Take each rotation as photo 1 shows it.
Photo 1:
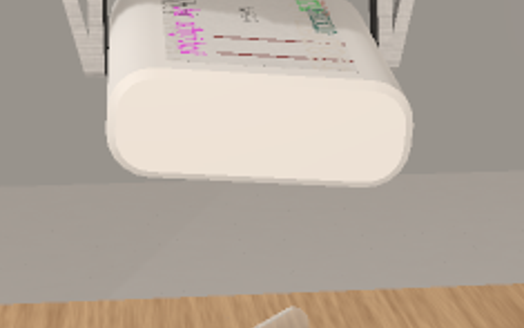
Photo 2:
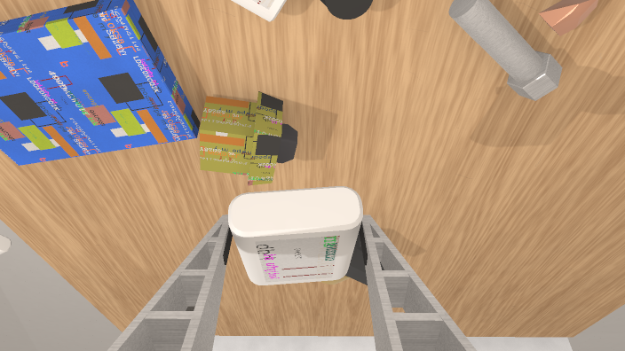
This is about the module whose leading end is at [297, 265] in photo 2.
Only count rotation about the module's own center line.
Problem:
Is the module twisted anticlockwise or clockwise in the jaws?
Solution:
Clockwise
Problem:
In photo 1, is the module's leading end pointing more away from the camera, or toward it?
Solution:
Toward
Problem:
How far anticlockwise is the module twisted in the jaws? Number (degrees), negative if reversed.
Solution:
-5
